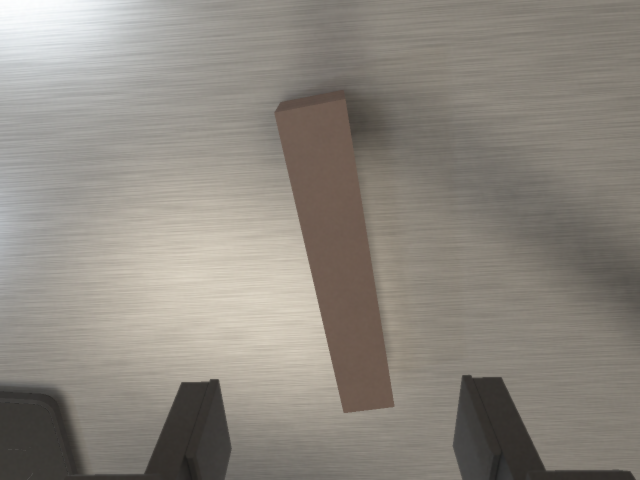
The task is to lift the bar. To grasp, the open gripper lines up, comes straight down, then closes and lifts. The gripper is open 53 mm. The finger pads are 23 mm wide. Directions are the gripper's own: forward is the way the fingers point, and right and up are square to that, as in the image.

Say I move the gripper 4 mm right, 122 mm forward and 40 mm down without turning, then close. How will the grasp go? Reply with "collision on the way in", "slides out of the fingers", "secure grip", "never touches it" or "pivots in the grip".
secure grip

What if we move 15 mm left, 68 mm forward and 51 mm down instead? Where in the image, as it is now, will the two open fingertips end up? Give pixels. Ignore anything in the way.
[240, 373] and [366, 371]

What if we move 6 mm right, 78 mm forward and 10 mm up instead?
[281, 231] and [423, 227]

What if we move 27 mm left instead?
[112, 415] and [338, 412]

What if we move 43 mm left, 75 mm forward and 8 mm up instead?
[152, 243] and [292, 239]

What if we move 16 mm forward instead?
[238, 365] and [440, 361]

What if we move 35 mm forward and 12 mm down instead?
[254, 353] and [423, 350]
